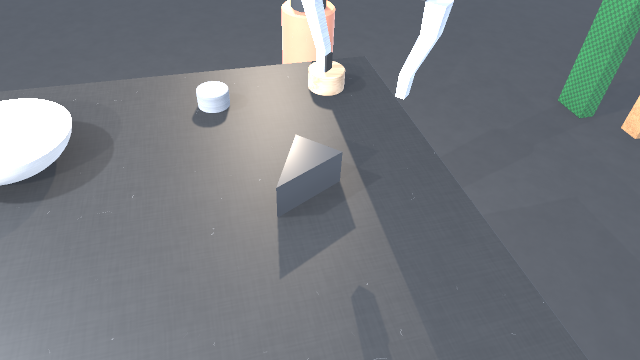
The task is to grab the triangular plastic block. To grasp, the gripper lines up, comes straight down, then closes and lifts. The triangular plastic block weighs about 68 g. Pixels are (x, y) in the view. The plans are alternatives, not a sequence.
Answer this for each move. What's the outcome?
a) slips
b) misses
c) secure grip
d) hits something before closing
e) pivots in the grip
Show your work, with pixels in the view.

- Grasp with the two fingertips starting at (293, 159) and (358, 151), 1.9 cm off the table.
Way in: a finger hits the triangular plastic block at (292, 148).
Answer: d

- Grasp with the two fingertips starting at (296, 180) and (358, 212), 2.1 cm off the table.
Way in: a finger hits the triangular plastic block at (291, 169).
Answer: d
